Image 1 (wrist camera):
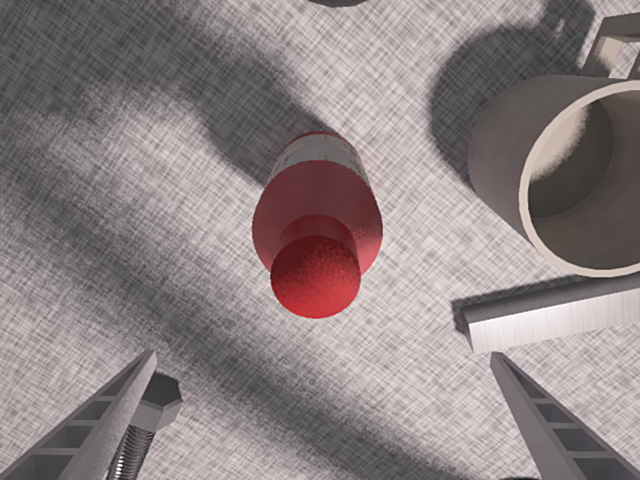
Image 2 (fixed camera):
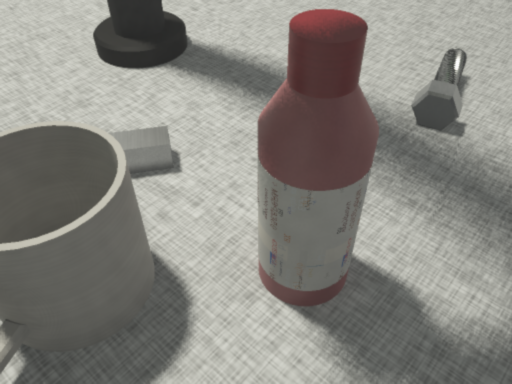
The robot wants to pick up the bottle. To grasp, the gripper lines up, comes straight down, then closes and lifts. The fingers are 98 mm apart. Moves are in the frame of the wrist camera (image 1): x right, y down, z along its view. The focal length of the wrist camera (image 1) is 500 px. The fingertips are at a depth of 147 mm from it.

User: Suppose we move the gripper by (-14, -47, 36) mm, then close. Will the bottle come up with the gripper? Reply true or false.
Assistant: false
